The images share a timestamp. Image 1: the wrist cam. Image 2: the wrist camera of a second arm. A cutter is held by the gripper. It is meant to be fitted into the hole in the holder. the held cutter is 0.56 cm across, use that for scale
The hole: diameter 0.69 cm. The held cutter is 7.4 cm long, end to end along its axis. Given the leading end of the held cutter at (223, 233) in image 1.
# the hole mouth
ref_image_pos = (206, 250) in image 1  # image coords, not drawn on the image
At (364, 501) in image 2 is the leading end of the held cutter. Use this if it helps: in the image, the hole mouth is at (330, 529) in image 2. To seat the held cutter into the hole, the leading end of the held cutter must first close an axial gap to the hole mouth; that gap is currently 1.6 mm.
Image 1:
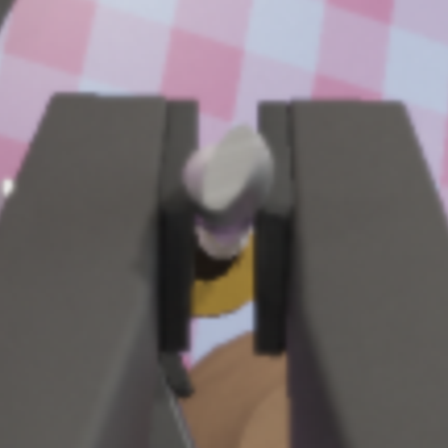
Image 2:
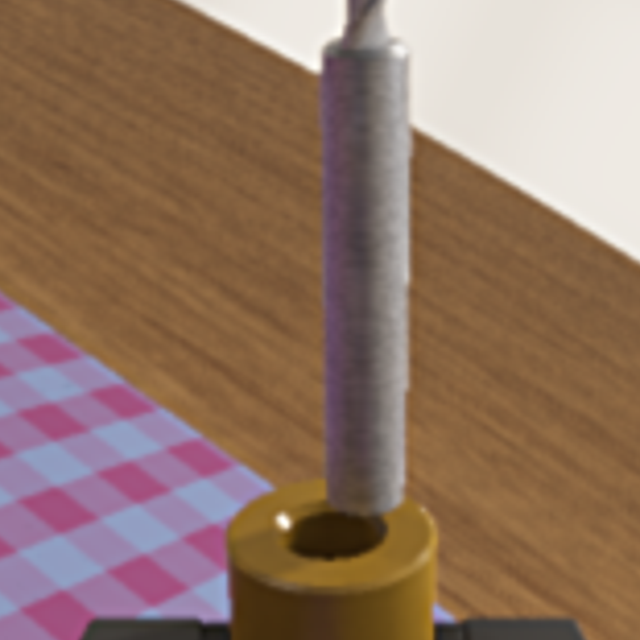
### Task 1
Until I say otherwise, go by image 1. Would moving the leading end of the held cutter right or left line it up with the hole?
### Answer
left
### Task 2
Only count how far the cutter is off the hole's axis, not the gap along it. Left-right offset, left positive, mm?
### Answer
-1.9 mm
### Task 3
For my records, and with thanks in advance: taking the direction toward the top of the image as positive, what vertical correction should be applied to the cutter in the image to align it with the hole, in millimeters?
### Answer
-1.9 mm
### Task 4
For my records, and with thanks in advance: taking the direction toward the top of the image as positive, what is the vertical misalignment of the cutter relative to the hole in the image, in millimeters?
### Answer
+1.9 mm
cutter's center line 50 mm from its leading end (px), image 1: (226, 198)
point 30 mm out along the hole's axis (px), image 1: (202, 237)
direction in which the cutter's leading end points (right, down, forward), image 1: [0.02, 0.16, 0.99]
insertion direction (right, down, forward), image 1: [0.02, 0.16, 0.99]
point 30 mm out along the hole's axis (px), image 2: (324, 118)
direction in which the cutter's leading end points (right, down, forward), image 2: [0.01, 0.81, 0.58]
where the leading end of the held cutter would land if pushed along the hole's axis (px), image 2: (364, 521)
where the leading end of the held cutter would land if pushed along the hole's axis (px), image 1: (223, 234)
